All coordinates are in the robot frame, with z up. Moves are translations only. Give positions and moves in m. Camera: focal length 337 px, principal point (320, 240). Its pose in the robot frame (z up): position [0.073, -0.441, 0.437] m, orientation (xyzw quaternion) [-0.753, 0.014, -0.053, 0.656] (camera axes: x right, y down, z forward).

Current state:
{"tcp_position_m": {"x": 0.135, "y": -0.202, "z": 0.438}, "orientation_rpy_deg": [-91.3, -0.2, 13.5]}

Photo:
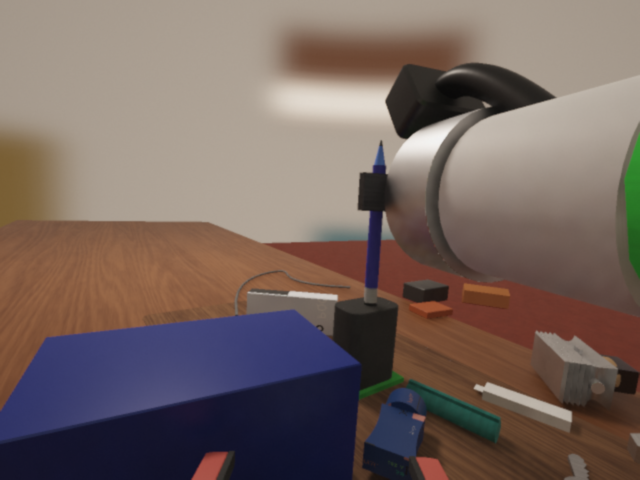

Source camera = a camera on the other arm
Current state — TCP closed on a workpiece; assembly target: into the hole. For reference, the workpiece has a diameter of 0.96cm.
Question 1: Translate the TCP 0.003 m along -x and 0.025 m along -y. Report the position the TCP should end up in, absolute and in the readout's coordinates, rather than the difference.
{"x": 0.132, "y": -0.227, "z": 0.438}
